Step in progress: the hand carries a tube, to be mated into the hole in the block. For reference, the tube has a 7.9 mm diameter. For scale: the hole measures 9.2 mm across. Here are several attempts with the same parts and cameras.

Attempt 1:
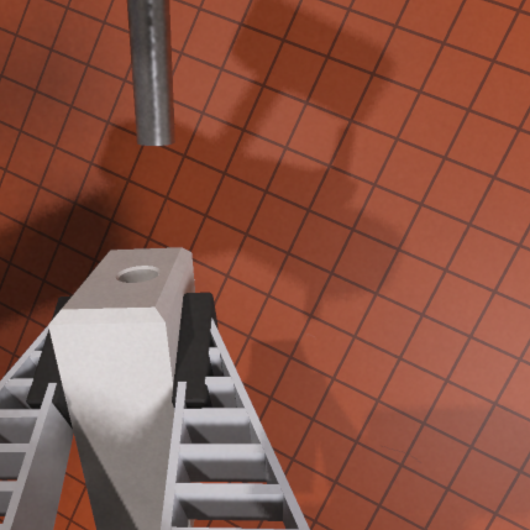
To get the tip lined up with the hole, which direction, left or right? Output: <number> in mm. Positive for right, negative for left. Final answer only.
-7
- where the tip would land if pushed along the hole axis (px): [170, 271]

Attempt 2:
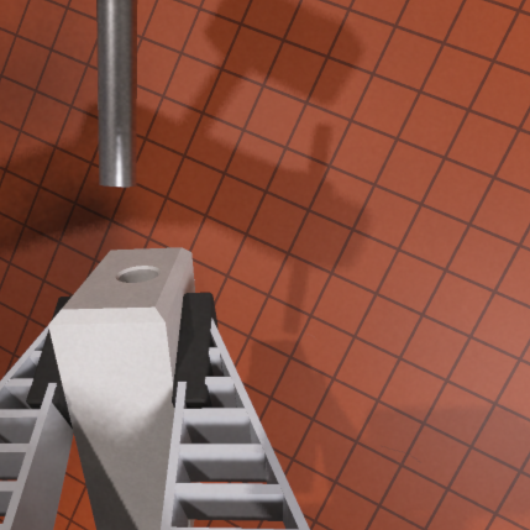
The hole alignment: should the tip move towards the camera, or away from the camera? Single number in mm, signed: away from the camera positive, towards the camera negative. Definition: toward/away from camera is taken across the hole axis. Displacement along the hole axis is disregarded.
-1
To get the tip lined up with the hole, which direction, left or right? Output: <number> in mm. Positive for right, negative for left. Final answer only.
+2
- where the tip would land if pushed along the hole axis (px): [130, 272]
